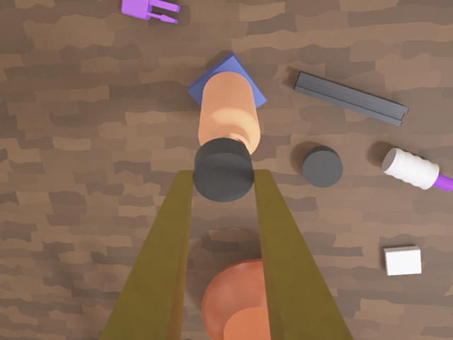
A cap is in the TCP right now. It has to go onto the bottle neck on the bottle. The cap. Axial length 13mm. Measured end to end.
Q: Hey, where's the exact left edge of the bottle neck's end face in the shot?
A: (210, 152)
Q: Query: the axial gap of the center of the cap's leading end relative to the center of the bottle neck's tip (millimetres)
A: 15.5 mm
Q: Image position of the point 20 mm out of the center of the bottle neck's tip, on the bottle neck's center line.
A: (231, 175)
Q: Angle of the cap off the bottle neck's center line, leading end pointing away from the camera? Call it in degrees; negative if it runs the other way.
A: -1
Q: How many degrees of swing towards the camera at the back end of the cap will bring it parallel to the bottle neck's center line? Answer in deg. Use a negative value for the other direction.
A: 1
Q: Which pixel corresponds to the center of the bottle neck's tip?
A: (230, 152)
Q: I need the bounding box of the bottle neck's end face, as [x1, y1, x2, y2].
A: [210, 134, 250, 168]
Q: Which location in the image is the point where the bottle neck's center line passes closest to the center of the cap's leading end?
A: (230, 169)
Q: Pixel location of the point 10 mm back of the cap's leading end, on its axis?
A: (223, 175)
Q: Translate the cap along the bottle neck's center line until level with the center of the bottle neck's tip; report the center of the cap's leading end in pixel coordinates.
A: (222, 145)
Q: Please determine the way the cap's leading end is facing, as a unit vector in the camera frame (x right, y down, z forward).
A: [-0.05, -0.57, 0.82]
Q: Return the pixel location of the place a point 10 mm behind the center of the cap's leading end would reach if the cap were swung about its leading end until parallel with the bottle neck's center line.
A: (222, 174)
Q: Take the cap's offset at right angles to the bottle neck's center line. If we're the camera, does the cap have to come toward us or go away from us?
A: away from us
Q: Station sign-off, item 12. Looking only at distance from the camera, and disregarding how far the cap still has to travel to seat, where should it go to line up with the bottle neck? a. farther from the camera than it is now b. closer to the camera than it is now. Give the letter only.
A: a
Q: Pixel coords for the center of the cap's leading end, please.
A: (222, 162)
